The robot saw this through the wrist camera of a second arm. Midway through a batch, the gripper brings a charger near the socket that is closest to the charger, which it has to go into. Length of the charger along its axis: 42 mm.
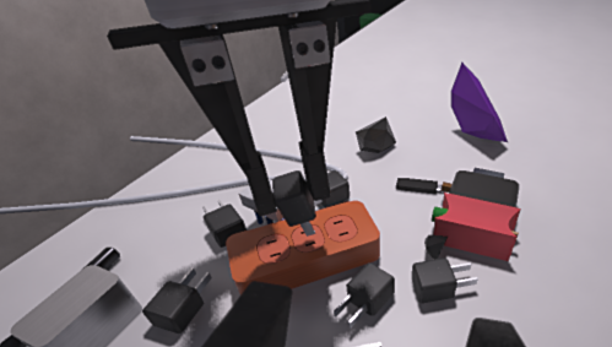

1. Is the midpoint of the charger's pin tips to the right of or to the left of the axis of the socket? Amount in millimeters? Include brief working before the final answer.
Leading end at (310, 227), socket at (308, 237)
Gap along the axis ≈ 13.7 mm
Pushed straight in, it lands at (313, 241)
Its miss has a component of 4.3 px to the right
Scale that way ≈ 1.45 px/mm
Offset = 4.3 / 1.45 = 3.0 mm
=> right, 3.0 mm

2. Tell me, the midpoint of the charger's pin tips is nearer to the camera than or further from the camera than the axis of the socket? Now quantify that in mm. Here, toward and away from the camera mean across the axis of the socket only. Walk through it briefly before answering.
Leading end at (310, 227), socket at (308, 237)
Gap along the axis ≈ 13.7 mm
Pushed straight in, it lands at (313, 241)
Its miss has a component of 4.6 px nearer to the camera
Scale that way ≈ 1.03 px/mm
Offset = 4.6 / 1.03 = 4.5 mm
=> nearer, 4.5 mm

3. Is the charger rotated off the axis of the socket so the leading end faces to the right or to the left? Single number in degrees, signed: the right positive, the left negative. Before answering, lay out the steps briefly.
Leading end at (310, 227)
30 mm back along its center line: (293, 197)
If it were straight, that would be at (303, 194)
The difference has a component of 10.4 px to the left
At about 1.65 px/mm, that's 10.4 / 1.65 = 6.3 mm
Its upper end leans asin(6.3 / 30) = 12° that way, so its leading end points to the right
=> 12

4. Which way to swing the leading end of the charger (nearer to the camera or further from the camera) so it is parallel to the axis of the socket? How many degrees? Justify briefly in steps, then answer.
Leading end at (310, 227)
30 mm back along its center line: (293, 197)
If it were straight, that would be at (303, 194)
The difference has a component of 1.0 px nearer to the camera
At about 1.04 px/mm, that's 1.0 / 1.04 = 1.0 mm
Its upper end leans asin(1.0 / 30) = 2° that way, so its leading end points further from the camera
=> nearer, 2°

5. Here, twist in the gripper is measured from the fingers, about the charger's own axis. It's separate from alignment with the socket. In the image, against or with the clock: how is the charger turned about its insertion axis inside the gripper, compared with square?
with the clock

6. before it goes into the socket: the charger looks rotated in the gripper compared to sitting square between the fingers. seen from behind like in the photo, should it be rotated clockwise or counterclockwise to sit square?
counterclockwise

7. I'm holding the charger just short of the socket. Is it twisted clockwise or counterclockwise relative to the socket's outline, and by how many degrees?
Clockwise, 10 degrees.

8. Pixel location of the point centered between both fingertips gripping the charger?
(292, 198)

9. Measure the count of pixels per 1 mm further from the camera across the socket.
1.0
